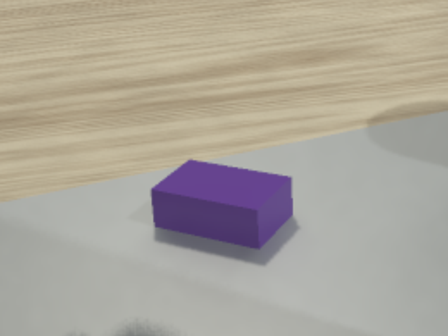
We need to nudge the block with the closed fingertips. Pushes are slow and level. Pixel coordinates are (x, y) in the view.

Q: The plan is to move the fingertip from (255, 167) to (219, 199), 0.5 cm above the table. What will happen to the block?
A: It slides, and turns counterclockwise by about 15° (seen from above).
